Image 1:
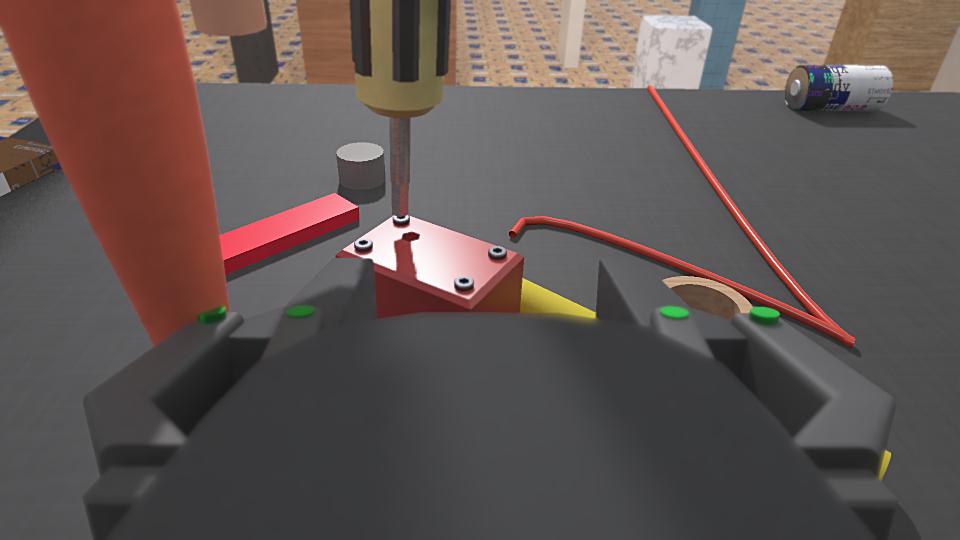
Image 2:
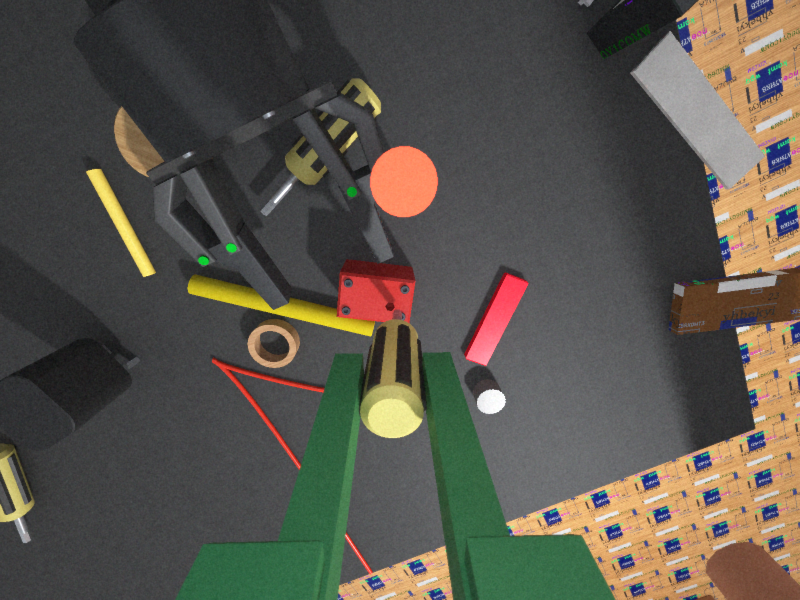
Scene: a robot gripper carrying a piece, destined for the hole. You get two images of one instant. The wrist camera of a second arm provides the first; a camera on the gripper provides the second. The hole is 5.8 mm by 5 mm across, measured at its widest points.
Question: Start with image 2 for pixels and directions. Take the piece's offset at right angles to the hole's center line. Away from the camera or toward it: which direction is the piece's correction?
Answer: Toward the camera.
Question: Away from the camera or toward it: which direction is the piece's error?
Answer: Away from the camera.
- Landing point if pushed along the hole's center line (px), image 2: [397, 309]
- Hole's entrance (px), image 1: [410, 236]
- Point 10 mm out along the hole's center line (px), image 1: [409, 205]
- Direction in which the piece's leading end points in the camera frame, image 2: [0.01, -0.35, 0.94]
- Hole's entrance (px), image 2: [390, 306]
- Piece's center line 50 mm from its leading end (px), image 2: [394, 356]
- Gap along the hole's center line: 6 mm
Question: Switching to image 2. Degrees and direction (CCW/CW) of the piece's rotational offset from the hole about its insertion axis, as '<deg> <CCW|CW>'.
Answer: 7 CCW
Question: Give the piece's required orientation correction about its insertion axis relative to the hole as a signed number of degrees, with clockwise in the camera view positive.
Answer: 7°
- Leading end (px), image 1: [400, 213]
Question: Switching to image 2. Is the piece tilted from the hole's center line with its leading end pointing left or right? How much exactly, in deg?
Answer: Right, 2°
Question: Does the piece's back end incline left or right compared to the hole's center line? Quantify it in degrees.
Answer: Left, 2°
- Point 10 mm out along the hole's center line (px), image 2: [390, 312]
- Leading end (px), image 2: [397, 313]
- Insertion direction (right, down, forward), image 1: [-0.03, 0.82, 0.57]
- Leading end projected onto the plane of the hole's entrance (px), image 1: [401, 230]
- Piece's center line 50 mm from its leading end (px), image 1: [399, 26]
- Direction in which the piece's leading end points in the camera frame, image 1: [-0.07, 0.82, 0.56]
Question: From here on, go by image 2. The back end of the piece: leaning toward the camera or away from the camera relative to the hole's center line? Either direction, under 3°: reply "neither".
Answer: neither
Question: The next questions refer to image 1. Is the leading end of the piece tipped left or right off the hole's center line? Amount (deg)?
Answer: Left, 3°
